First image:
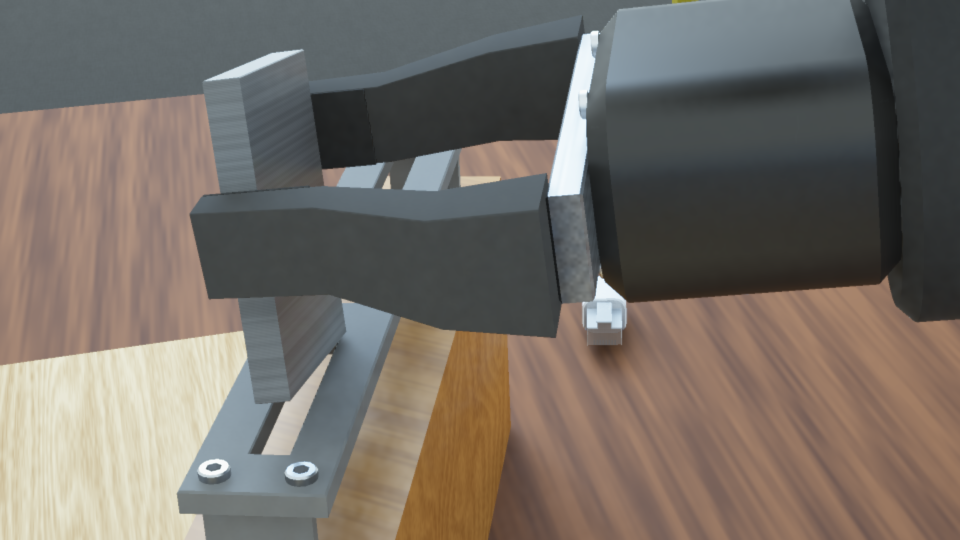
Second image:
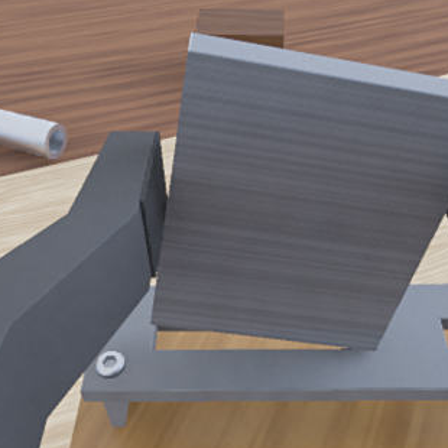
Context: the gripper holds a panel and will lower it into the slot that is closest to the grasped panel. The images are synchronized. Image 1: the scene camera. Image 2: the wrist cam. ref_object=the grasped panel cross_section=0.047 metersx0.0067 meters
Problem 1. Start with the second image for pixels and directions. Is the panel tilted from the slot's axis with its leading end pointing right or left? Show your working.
Leading end at [264, 326]
50 mm back along its center line: [330, 119]
If it were straight, that would be at [267, 134]
The difference has a component of 64.6 px right
At about 6.51 px/mm, that's 64.6 / 6.51 = 9.9 mm
Its upper end leans asin(9.9 / 50) = 11° that way, so its leading end points left
So: left
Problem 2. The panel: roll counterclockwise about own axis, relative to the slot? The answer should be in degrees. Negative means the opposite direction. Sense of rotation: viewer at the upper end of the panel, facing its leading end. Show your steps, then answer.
Across its leading end, its midline runs from [152, 312] to [372, 339]
Matched to the slot, that would run from [152, 312] to [372, 339]
So it's rolled about 0°
So: 0
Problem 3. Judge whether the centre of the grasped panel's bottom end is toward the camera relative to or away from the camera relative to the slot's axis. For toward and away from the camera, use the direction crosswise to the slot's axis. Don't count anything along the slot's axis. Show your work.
The second image: leading end at [264, 326], slot at [263, 333]
The first image: leading end at [303, 366], slot at [297, 390]
Let g be the gap along the axis, d the offset away from the second image's camera, and s the offset to the right in the second image
s ≈ 0.3 mm
In the second image it looks 1.5 mm out along the axis: 0.55 g + 0.83 d = 1.5
In the first image it looks 4.5 mm out along the axis: 0.88 g + 0.14 d + 0.45 s = 4.5
Solving: g = 5.2 mm, d = -1.7 mm
So: toward
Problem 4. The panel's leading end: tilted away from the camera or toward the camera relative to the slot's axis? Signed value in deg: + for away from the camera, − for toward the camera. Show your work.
If it were straight, the panel would be seen about 34° from end-on
It's seen about 42° from end-on
Its upper end leans 42 - 34 = 8° away from the camera, so its leading end points toward the camera
So: -8
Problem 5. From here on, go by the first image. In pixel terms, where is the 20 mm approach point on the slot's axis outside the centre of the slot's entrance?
[288, 297]
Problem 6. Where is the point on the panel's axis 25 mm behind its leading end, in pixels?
[284, 240]
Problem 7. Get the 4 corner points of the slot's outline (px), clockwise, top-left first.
[304, 334], [340, 334], [289, 454], [249, 453]
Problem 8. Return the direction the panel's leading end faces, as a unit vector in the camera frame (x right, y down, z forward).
[0.13, 0.97, 0.21]
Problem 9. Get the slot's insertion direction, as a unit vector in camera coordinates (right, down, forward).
[0.04, 0.91, 0.42]
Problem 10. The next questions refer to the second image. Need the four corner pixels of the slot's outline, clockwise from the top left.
[155, 319], [370, 318], [376, 347], [151, 349]
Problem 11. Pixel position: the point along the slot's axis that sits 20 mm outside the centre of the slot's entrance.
[263, 275]
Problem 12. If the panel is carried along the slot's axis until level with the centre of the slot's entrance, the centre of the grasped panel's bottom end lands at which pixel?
[264, 340]
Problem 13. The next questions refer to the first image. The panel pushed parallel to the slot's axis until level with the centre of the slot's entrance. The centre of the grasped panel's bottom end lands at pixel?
[306, 389]
